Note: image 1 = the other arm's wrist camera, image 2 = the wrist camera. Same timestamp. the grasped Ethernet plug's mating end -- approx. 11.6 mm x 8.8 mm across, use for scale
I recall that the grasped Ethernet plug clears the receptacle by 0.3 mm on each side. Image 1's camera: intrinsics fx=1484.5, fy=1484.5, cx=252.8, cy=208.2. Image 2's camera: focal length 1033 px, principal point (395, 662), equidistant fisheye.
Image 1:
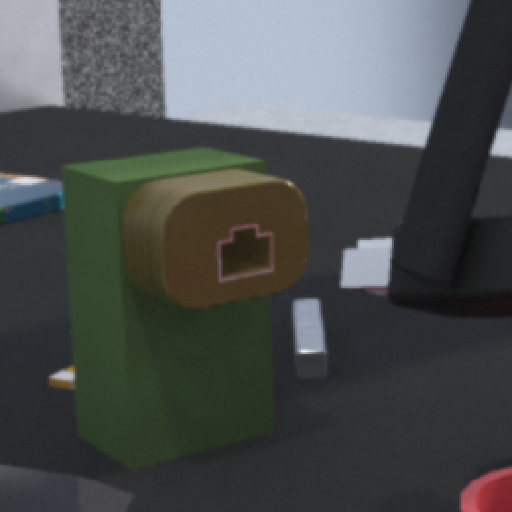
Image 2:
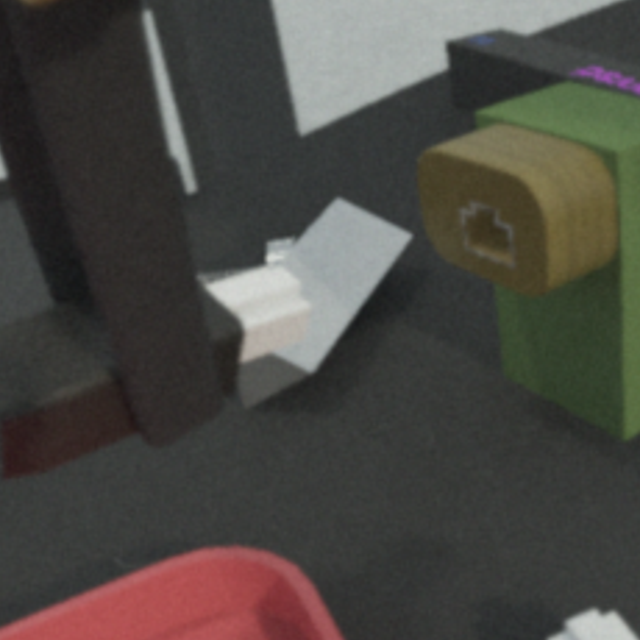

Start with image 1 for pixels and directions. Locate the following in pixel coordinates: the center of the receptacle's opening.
(245, 256)
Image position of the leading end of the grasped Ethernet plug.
(365, 273)
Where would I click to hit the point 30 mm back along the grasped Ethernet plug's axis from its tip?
(492, 267)
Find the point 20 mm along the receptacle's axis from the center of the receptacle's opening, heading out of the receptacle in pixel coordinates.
(302, 275)
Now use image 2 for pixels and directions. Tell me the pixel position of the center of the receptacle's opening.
(487, 237)
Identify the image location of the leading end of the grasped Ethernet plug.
(286, 302)
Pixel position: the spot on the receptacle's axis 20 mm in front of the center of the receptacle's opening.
(397, 278)
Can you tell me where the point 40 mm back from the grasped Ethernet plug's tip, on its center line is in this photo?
(61, 382)
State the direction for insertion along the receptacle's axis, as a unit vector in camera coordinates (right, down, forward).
[0.79, -0.53, 0.32]
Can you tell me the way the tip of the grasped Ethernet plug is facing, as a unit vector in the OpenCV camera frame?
[0.72, -0.45, 0.54]
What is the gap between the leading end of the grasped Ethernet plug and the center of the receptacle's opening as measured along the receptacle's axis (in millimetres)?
40.8 mm
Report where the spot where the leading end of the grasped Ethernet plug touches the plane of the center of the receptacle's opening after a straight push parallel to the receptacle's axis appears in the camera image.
(482, 214)
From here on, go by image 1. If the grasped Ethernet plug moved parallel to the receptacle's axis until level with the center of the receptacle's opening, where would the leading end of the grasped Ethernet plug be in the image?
(241, 235)
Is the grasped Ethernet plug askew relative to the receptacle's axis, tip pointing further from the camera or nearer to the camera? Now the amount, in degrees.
Nearer, 2 degrees
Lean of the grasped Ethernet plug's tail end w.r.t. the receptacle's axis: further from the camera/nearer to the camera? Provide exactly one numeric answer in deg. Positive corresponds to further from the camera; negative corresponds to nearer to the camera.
+2
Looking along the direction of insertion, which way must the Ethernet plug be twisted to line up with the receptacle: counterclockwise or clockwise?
counterclockwise
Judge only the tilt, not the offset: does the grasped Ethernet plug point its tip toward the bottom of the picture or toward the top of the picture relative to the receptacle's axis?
Down
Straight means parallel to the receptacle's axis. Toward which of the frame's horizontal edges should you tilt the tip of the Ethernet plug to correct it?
Toward the top edge
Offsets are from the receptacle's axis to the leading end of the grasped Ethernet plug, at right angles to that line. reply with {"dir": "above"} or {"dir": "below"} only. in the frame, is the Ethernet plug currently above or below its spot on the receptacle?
{"dir": "above"}
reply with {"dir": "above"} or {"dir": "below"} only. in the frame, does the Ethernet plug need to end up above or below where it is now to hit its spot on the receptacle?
{"dir": "below"}
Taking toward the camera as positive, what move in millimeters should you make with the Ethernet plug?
-2.5 mm
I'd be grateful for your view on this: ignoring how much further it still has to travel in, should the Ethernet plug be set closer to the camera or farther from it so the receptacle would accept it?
farther
